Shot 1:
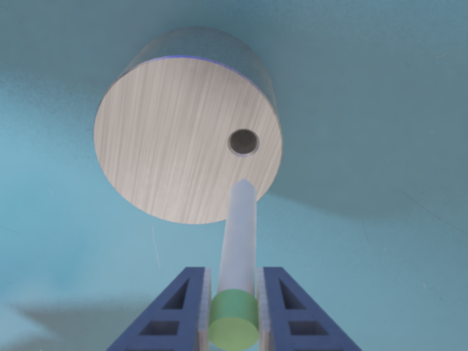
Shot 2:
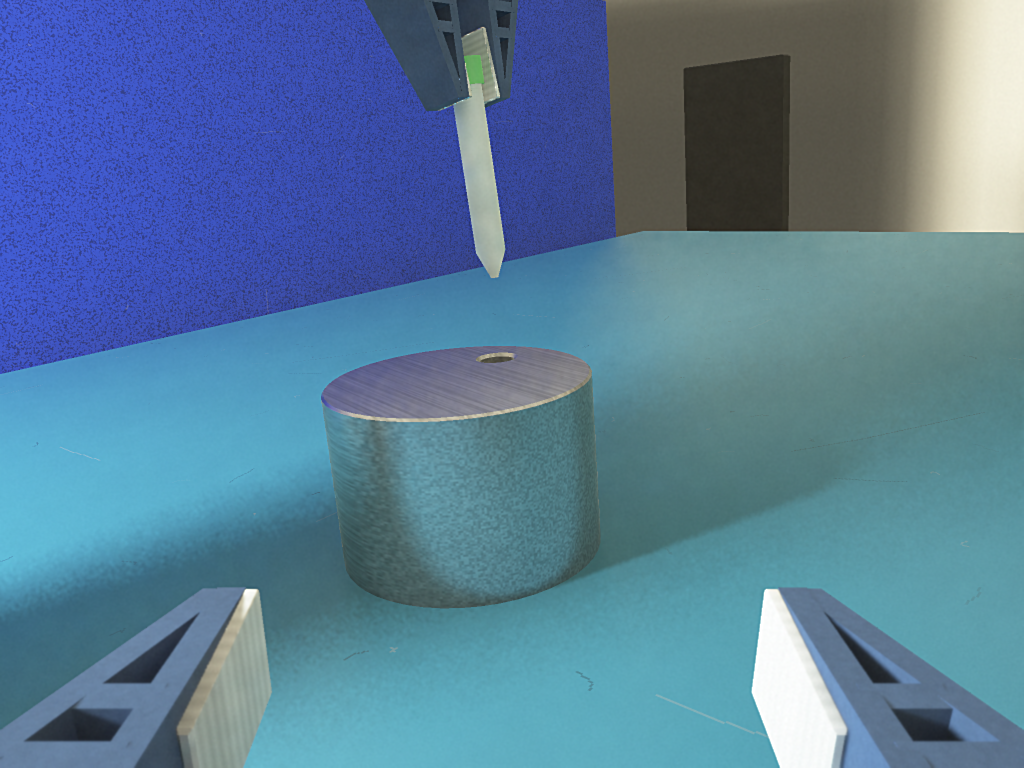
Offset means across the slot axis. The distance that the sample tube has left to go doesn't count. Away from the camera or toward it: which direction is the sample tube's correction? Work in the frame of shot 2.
Away from the camera.
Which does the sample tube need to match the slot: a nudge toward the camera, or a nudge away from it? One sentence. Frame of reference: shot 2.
It needs a nudge away from the camera.
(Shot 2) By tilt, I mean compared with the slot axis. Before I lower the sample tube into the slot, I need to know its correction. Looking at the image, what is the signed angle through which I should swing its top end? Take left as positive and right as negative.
-4°
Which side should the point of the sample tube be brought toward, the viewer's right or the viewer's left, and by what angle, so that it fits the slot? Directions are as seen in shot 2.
The viewer's left, 4°
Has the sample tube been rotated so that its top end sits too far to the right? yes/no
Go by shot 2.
no
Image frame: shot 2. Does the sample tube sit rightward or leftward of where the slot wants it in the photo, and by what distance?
Rightward, 1.5 mm
